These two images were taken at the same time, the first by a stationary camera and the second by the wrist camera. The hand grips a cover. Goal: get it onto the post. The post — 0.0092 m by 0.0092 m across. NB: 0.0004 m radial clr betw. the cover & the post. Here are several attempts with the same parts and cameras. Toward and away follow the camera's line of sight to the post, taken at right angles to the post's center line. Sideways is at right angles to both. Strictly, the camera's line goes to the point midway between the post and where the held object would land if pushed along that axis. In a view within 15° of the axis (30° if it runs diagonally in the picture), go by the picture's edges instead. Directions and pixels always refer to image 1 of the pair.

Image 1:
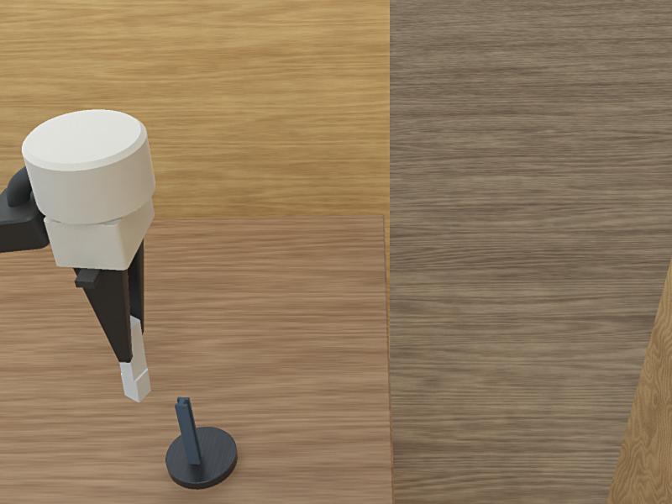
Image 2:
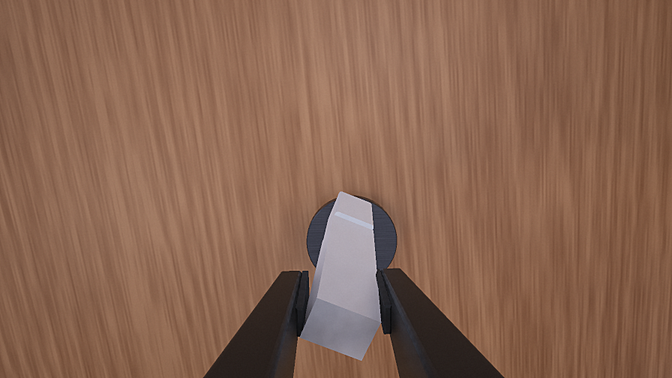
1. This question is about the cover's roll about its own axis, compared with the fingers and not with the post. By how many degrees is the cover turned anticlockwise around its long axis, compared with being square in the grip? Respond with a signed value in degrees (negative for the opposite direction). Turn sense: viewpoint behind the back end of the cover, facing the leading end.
-23
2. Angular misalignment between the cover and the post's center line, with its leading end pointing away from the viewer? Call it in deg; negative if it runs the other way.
7
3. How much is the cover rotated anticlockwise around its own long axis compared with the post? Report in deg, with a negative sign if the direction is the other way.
-23
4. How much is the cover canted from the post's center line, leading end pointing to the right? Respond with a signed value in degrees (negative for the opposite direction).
-4
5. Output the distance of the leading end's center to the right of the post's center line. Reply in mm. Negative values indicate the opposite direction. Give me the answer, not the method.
-30
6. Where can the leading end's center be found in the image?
(137, 392)

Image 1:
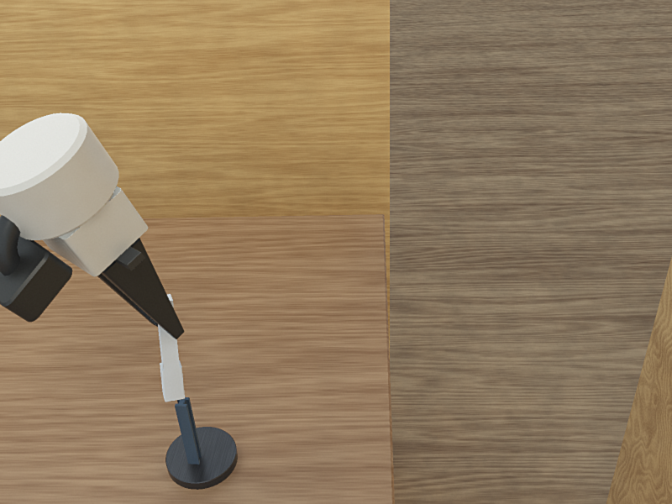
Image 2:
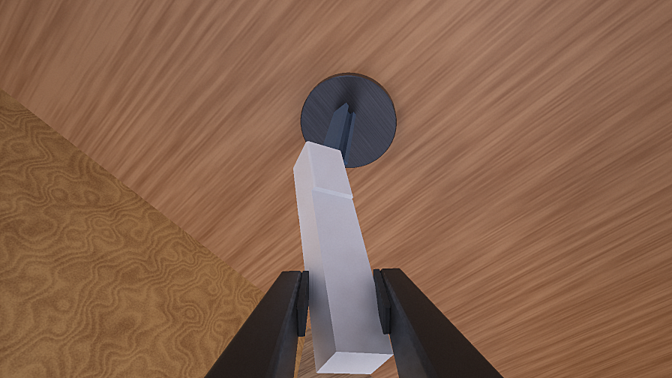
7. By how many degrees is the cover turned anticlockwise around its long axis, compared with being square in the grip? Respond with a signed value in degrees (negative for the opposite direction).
-26
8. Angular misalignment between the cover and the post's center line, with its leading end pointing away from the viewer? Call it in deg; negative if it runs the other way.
-19
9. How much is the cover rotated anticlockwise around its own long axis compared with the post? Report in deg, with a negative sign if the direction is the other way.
25
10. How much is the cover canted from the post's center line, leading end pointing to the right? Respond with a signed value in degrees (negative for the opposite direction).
-6
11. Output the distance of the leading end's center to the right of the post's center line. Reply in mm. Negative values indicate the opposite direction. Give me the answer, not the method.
-5
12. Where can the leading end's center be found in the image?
(173, 396)

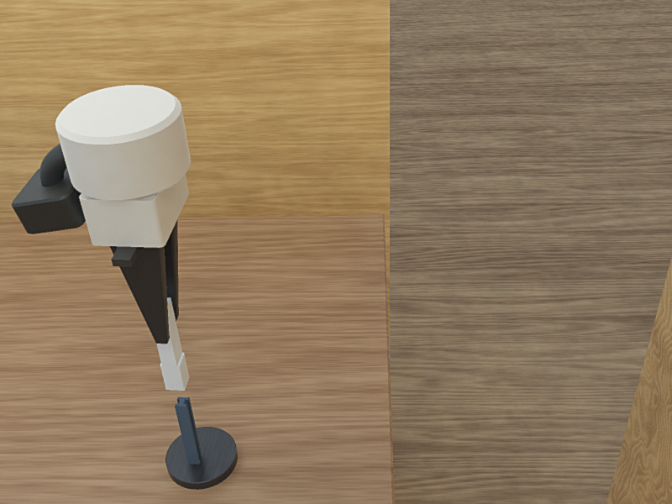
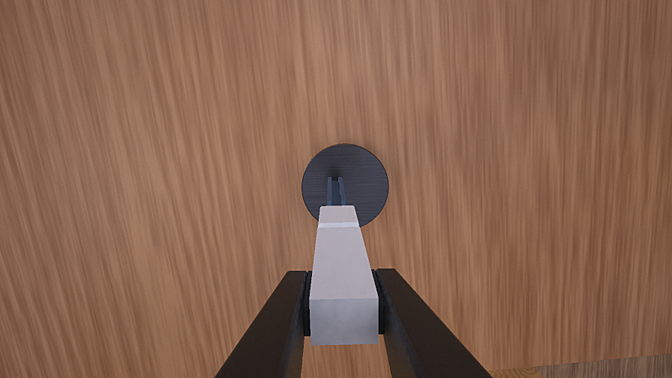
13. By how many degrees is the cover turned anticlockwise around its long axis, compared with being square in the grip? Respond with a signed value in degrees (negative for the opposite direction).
0
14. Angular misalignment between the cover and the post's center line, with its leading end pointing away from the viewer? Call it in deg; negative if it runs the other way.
0
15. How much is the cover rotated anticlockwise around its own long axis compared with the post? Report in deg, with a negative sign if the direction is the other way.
0
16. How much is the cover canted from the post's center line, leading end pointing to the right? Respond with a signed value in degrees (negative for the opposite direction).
0
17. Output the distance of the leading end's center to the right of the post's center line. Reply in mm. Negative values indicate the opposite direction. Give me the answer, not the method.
0
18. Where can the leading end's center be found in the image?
(177, 383)
